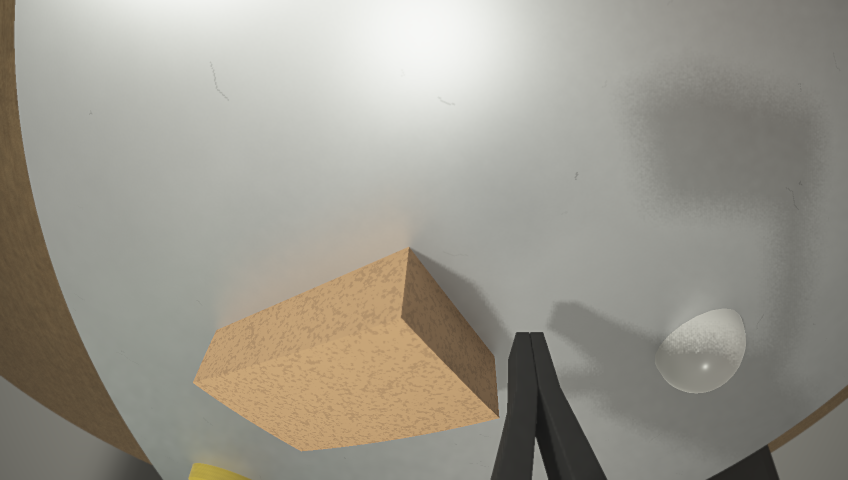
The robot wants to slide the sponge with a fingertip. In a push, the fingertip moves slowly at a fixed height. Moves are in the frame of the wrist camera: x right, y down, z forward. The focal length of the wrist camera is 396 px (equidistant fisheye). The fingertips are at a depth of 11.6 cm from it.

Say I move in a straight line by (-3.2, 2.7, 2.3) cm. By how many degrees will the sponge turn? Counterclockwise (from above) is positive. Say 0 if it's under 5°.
-14

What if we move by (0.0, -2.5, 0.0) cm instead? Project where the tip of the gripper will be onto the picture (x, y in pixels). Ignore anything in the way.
(527, 265)

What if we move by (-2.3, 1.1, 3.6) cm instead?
(445, 350)
